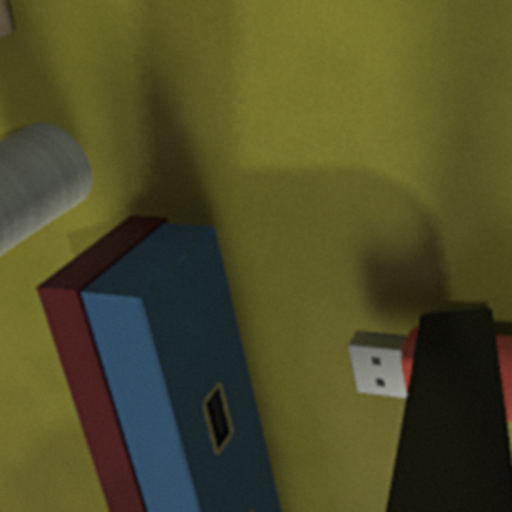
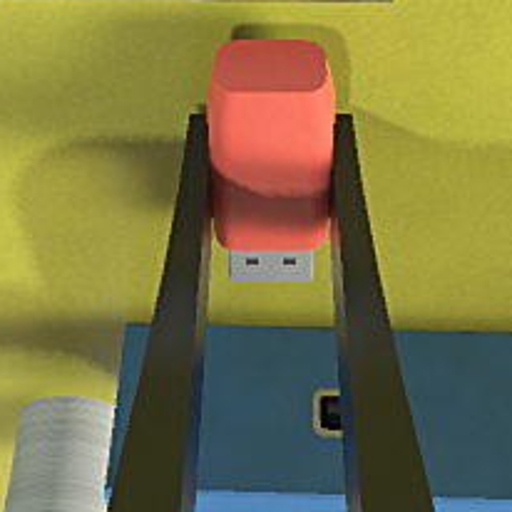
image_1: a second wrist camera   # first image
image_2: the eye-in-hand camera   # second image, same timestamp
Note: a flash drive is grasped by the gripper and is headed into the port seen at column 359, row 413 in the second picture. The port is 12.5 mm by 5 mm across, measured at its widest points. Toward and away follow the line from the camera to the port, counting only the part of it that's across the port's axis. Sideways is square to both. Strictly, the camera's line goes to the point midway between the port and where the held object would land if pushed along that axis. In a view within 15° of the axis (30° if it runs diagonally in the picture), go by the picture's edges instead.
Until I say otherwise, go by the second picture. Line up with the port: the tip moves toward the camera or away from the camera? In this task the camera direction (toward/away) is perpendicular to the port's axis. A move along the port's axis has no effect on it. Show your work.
The second picture: tip at x=270, y=267, port at x=359, y=413
The first picture: tip at x=356, y=360, port at x=218, y=418
Let g be the gap along the axis, d the offset away from the second picture's camera, and s the offset to the right in the second picture
s ≈ -14.5 mm
In the second picture it looks 16.1 mm out along the axis: 0.39 g + 0.92 d + 0.08 s = 16.1
In the first picture it looks 24.1 mm out along the axis: 0.85 g + 0.38 d + 0.37 s = 24.1
Solving: g = 32.4 mm, d = 5.0 mm
Answer: Toward
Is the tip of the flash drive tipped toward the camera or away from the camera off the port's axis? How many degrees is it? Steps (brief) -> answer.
If it were straight, the flash drive would be seen about 28° from end-on
It's seen about 28° from end-on
Its tail end leans 28 - 28 = 0°
Answer: 0°
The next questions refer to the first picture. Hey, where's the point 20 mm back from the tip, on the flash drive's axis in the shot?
x=449, y=371
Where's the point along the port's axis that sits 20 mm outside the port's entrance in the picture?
x=301, y=430
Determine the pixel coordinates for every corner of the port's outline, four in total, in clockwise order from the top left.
x=218, y=386, x=230, y=432, x=217, y=450, x=205, y=403
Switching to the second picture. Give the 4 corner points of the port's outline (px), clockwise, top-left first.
x=319, y=395, x=397, y=397, x=399, y=431, x=320, y=429
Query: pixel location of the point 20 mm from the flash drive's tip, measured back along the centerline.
x=270, y=189
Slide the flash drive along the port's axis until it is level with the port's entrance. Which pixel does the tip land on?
x=270, y=372
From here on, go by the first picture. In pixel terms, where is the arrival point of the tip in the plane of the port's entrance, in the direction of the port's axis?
x=220, y=345
